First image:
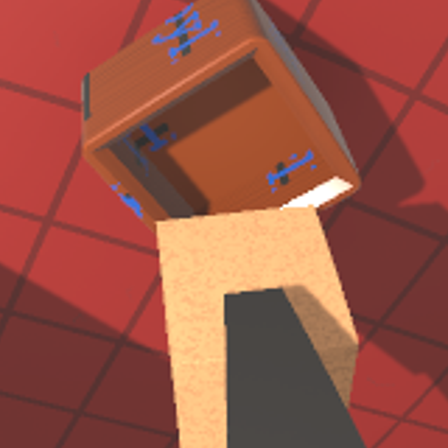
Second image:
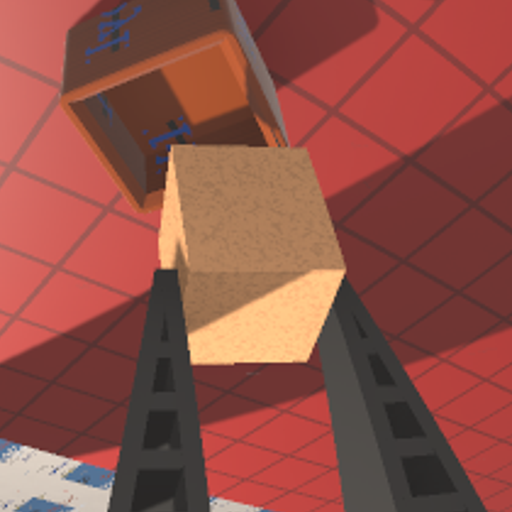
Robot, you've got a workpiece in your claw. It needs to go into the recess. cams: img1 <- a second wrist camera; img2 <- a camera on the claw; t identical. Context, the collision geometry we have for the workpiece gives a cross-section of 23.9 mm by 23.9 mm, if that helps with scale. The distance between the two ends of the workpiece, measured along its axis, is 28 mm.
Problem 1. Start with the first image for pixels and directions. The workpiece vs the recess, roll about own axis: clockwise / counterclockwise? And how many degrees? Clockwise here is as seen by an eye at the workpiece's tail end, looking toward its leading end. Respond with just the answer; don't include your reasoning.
Clockwise, 30°

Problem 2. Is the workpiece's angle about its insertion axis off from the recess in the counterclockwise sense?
No.

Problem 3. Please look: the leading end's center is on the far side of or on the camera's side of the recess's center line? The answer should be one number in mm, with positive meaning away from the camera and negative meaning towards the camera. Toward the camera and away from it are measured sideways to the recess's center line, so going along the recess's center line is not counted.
7.8

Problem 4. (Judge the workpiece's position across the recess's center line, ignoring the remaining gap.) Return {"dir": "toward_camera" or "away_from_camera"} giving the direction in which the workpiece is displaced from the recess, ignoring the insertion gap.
{"dir": "away_from_camera"}

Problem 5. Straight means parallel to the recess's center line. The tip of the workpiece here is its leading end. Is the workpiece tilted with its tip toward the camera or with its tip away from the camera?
It's tilted 3° with its tip toward the camera.

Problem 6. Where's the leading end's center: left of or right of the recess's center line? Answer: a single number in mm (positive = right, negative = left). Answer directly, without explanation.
-2.0

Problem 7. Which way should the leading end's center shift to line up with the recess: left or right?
Right

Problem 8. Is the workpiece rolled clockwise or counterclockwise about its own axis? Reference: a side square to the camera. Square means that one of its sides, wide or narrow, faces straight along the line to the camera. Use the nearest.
Clockwise

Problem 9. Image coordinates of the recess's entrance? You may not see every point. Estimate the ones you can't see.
[227, 168]

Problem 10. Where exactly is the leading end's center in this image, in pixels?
[236, 269]

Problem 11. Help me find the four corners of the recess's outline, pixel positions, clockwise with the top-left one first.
[108, 154], [254, 62], [338, 183], [202, 259]

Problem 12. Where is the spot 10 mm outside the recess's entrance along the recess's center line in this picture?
[235, 204]

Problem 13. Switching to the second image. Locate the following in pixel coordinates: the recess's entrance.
[180, 131]

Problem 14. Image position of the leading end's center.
[229, 197]

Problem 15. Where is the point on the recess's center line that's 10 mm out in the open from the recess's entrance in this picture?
[184, 166]

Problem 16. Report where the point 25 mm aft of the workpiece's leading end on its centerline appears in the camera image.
[251, 306]

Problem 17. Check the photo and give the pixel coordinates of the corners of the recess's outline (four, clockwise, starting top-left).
[81, 106], [220, 50], [272, 157], [146, 201]

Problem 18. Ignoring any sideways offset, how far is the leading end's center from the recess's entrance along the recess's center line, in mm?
16.5 mm

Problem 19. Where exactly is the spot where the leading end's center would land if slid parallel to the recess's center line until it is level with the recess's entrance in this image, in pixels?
[220, 137]

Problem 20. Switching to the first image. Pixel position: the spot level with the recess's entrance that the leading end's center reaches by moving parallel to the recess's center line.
[223, 207]

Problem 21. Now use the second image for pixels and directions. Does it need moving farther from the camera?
No.

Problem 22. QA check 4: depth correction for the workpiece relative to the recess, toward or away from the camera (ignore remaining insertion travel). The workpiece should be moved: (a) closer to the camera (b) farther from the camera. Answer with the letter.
a
